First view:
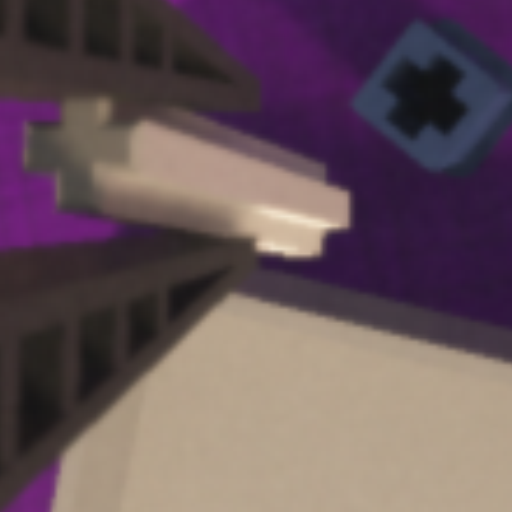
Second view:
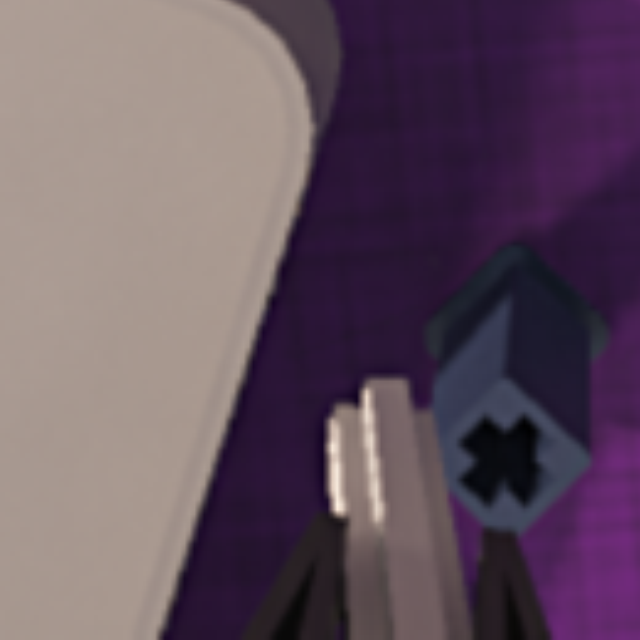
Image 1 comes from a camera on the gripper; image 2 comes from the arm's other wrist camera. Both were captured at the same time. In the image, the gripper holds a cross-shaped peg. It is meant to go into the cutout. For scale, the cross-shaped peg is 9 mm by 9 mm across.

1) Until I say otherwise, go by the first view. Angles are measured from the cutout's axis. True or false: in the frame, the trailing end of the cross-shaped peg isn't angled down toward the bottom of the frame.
True
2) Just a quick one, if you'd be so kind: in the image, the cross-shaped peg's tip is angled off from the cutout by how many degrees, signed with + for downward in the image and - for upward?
+8.2°
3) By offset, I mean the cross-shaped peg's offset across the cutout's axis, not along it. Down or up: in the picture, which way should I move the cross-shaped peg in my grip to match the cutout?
up
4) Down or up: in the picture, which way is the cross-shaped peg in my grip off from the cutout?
down
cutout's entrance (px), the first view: (425, 96)
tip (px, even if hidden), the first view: (308, 210)
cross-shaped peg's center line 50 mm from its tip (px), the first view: (104, 153)
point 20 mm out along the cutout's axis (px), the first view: (398, 93)
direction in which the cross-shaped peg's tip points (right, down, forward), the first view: [0.37, 0.14, 0.92]
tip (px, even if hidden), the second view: (381, 425)
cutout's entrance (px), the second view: (506, 461)
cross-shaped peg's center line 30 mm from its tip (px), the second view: (400, 588)
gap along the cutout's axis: 15 mm
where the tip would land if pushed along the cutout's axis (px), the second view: (396, 350)
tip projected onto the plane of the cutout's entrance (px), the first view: (335, 201)
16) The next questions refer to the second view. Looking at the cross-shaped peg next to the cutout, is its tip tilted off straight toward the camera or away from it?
Its tip is tilted off away from the camera.
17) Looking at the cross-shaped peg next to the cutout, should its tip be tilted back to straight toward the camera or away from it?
Its tip should be tilted back toward the camera.
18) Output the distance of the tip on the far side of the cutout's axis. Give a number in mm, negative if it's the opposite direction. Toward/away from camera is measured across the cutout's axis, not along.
-10
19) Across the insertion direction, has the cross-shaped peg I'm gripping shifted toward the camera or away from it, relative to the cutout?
It has shifted toward the camera.
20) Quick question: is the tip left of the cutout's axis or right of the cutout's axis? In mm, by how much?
left, 12 mm
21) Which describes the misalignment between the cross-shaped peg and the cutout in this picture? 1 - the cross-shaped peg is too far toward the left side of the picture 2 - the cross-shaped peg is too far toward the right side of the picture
1
